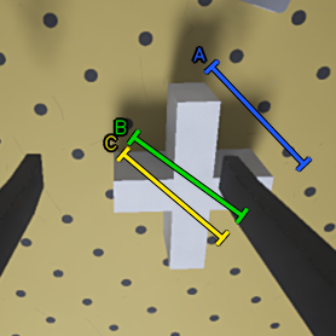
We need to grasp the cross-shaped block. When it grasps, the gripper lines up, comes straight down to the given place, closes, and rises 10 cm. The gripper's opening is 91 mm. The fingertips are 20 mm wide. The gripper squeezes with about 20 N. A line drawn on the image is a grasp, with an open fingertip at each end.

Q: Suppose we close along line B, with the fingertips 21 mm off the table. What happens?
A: It's held firmly, and lifts cleanly.
